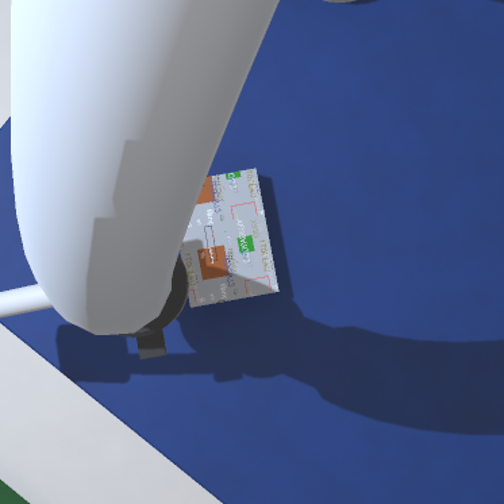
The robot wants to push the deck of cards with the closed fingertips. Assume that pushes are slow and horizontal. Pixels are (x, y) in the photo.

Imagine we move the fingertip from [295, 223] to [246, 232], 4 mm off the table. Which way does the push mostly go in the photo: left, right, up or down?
left

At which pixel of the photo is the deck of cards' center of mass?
[222, 238]

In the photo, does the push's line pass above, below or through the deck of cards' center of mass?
Through it

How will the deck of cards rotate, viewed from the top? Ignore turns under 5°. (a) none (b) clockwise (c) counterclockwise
a
